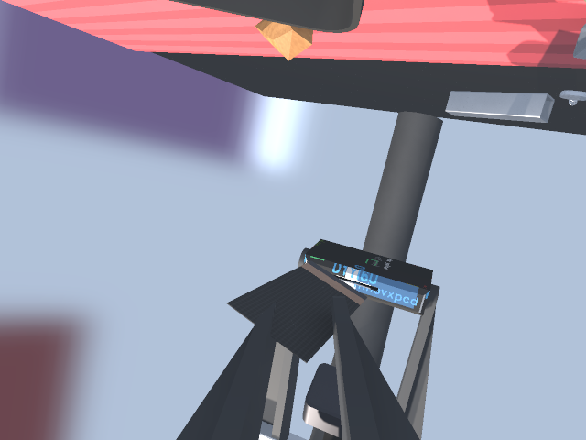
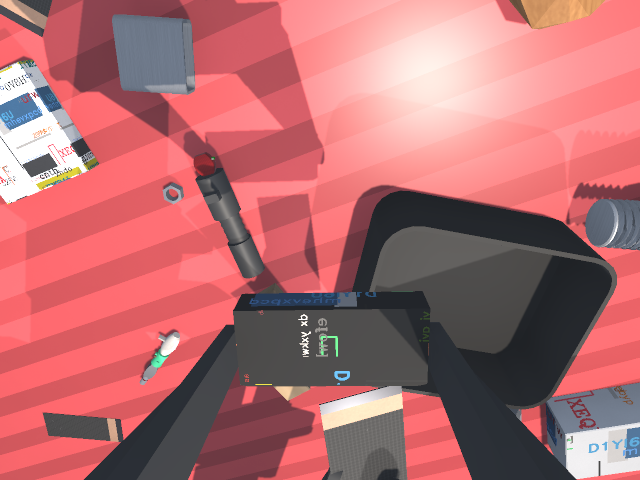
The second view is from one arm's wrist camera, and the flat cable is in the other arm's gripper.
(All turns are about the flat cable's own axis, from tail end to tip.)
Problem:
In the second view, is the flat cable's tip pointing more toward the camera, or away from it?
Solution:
Toward
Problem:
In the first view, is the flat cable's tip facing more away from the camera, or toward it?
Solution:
Away
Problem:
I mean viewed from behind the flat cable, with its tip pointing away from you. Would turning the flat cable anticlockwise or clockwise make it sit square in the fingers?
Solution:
Anticlockwise
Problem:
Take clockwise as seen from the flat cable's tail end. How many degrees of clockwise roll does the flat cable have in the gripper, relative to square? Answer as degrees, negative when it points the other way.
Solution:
29
